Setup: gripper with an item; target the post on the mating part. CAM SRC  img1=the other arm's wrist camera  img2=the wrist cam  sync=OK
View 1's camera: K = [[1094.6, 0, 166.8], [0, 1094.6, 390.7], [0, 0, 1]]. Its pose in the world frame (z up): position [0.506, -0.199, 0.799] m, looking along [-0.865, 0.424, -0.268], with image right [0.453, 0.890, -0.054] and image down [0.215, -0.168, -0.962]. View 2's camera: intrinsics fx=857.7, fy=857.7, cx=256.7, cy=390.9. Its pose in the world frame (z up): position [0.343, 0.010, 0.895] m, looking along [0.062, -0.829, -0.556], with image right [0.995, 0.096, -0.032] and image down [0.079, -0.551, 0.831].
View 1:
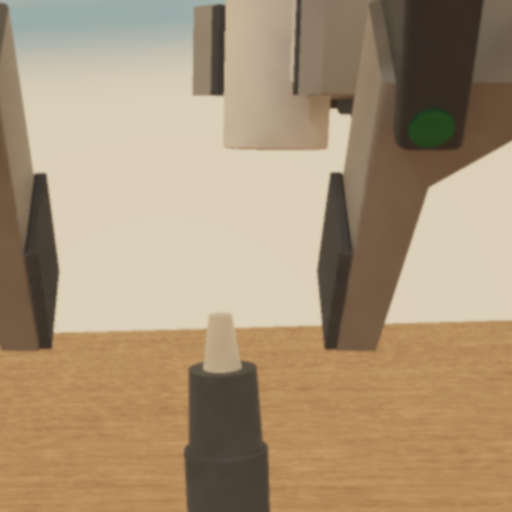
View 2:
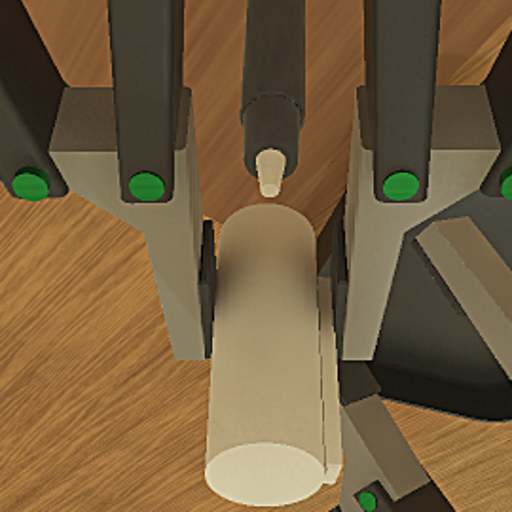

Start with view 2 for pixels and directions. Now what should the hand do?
Tilt the item's rear end 3.6° away from the viewer, pivoting on its leading end. Move the item 12.3 mm away from the viewer. Then guide it straight on.
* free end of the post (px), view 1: (220, 314)
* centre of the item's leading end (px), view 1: (275, 148)
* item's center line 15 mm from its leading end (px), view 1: (278, 52)
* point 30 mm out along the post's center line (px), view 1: (212, 126)
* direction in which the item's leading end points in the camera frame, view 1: [-0.01, 0.97, 0.25]
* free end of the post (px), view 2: (269, 190)
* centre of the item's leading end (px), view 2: (266, 240)
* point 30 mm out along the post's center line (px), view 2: (266, 303)
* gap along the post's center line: 25.7 mm
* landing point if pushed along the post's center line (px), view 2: (270, 142)
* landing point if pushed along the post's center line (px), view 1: (279, 303)
